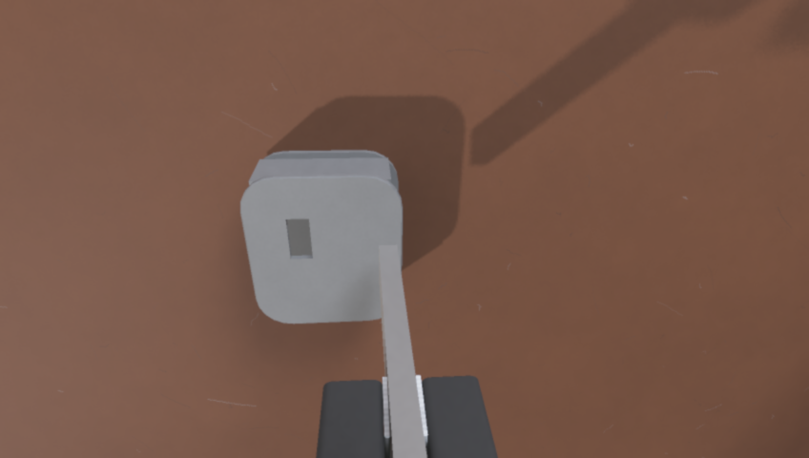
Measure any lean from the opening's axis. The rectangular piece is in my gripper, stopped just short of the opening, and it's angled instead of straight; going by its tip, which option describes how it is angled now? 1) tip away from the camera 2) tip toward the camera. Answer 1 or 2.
1

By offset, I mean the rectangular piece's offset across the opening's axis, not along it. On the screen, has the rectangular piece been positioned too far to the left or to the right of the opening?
It has been positioned too far to the right.

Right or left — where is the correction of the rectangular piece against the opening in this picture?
Left

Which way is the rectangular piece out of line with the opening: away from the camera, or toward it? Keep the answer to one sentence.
It is out of line away from the camera.

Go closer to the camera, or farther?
Closer.

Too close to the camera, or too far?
Too far.
